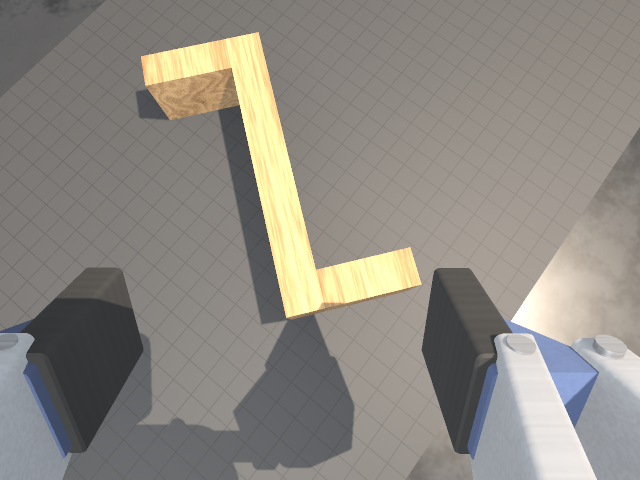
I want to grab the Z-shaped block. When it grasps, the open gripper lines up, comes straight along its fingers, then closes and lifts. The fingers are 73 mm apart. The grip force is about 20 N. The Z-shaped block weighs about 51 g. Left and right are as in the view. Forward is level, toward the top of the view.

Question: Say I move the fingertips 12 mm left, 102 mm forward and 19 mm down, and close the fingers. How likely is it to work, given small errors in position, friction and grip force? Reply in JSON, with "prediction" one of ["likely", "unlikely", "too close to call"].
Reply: {"prediction": "unlikely"}

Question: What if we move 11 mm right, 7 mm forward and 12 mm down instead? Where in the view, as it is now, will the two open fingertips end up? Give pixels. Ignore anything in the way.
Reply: (196, 287) and (452, 287)

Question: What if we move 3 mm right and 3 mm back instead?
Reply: (145, 324) and (439, 325)

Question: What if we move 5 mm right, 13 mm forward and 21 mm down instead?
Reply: (188, 273) and (422, 273)
